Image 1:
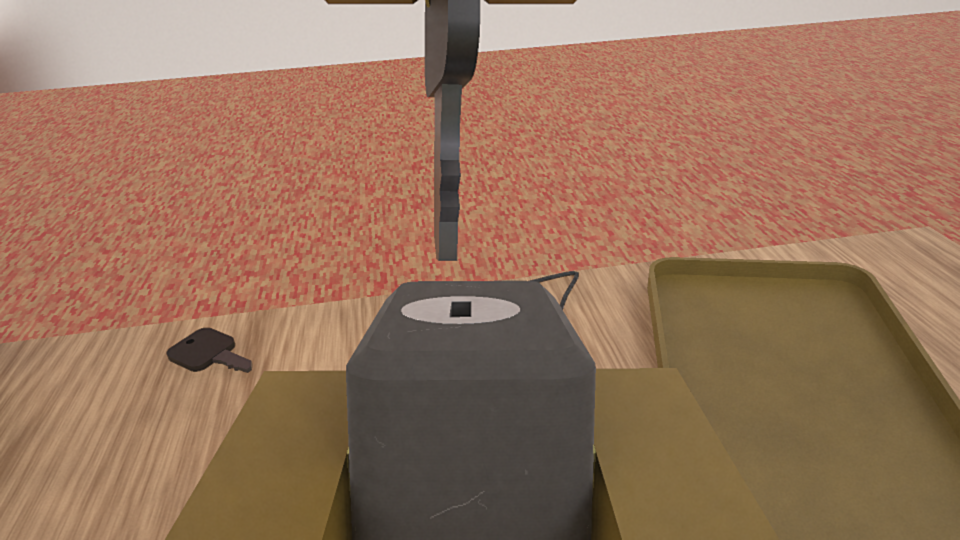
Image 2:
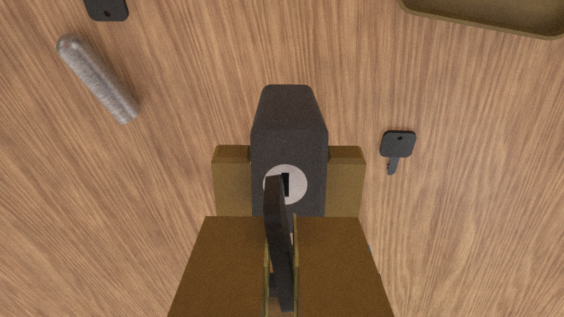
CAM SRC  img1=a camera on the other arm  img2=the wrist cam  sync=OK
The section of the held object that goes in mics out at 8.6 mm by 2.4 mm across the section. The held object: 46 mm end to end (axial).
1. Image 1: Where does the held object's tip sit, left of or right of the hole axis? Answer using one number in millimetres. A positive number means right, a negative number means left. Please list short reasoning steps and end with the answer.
Tip at (446, 259), hole at (460, 309)
Gap along the axis ≈ 5.7 mm
Pushed straight in, it lands at (447, 304)
Its miss has a component of 13.6 px left
Scale that way ≈ 7.96 px/mm
Offset = 13.6 / 7.96 = 1.7 mm
Final answer: -1.7

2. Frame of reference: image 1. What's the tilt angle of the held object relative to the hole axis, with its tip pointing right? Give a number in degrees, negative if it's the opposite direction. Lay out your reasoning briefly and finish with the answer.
Tip at (446, 259)
30 mm back along its center line: (448, 13)
If it were straight, that would be at (443, 10)
The difference has a component of 4.6 px right
At about 8.35 px/mm, that's 4.6 / 8.35 = 0.6 mm
Its tail end leans asin(0.6 / 30) = 1° that way, so its tip points left
Final answer: -1

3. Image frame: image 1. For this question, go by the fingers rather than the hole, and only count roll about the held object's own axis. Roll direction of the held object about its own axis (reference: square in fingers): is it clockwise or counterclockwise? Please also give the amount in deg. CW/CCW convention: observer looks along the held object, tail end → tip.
9 degrees counterclockwise

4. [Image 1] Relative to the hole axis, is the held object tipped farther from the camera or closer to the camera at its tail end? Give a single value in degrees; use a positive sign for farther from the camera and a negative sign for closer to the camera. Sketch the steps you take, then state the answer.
If it were straight, the held object would be seen about 81° from end-on
It's seen about 84° from end-on
Its tail end leans 84 - 81 = 3° farther from the camera, so its tip points closer to the camera
Final answer: 3

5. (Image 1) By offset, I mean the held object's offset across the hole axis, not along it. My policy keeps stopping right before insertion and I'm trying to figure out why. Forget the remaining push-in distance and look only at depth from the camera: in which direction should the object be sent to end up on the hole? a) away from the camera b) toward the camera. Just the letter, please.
b

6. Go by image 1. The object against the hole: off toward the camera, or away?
away

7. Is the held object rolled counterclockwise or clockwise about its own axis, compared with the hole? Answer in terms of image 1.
counterclockwise
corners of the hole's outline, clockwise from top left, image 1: (451, 301), (471, 301), (471, 317), (449, 317)
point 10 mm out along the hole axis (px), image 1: (460, 228)
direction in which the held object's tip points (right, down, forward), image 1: [-0.01, 0.99, 0.12]
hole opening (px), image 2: (285, 184)
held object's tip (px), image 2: (279, 184)
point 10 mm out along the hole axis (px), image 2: (285, 198)
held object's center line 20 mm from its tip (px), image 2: (280, 212)
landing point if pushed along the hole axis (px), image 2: (279, 176)

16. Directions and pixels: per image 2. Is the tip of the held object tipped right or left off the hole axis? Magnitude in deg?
1 degree left

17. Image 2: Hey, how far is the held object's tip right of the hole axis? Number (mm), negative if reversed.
-1.8
